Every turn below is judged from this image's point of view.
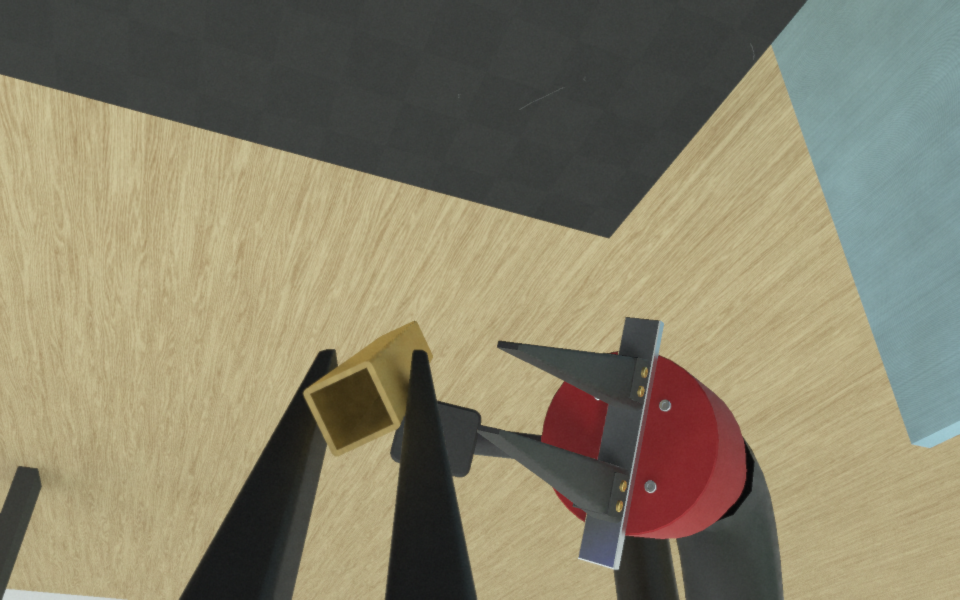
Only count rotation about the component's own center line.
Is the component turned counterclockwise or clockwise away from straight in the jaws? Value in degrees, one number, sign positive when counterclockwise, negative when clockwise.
25.4

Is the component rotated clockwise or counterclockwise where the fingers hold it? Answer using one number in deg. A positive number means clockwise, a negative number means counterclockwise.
-25.4
